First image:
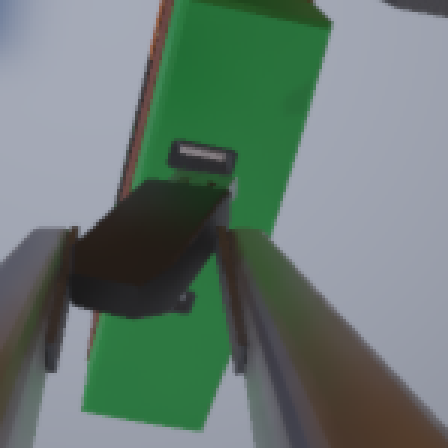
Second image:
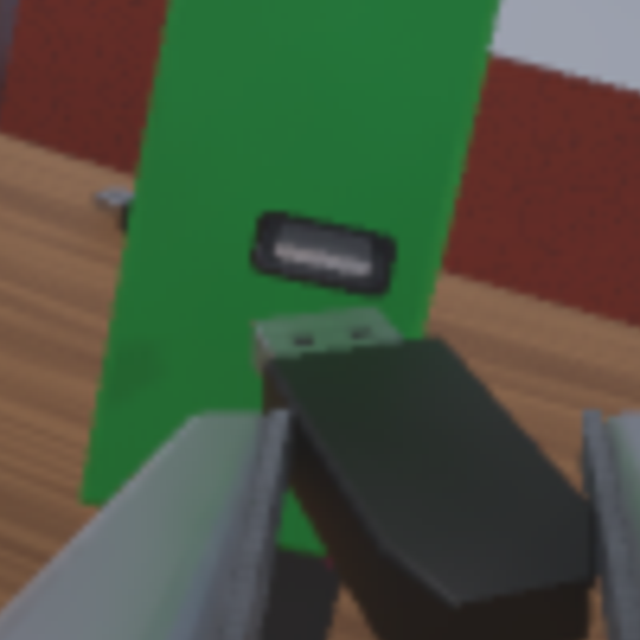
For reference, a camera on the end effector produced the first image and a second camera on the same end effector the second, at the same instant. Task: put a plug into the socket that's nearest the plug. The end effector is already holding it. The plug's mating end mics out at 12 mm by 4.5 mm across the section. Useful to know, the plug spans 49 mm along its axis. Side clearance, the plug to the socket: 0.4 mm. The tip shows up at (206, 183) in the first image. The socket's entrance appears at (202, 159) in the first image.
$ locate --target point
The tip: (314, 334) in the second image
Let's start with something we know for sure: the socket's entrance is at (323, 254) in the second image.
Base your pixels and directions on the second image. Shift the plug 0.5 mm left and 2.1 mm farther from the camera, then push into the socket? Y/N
No. That move goes the wrong way. Tilt the plug's back end 20° left, pivoting on its tip. Turn it 12° clockwise, as seen from its back end. Shift the plug 0.5 mm left and 2.1 mm closer to the camera. Then slide it straight in.
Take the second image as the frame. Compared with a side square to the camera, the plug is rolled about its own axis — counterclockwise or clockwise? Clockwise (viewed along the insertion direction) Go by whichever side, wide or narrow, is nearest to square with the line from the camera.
clockwise
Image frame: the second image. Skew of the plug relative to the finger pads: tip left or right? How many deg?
20° left
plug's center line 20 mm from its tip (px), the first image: (173, 221)
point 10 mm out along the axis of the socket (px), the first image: (204, 178)
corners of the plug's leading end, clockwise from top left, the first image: (177, 169), (236, 176), (235, 198), (176, 190)
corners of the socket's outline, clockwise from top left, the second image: (266, 217), (390, 243), (379, 290), (257, 265)
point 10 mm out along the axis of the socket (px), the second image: (317, 286)
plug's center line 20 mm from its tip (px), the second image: (383, 431)
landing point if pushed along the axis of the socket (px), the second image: (325, 274)
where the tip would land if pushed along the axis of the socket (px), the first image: (201, 150)
